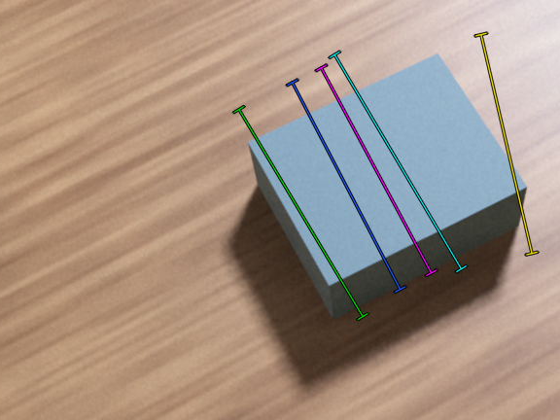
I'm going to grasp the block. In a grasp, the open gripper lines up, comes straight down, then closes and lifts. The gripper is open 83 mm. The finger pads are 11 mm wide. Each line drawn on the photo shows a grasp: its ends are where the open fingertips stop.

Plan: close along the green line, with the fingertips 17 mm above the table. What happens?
It's held firmly, and lifts cleanly.
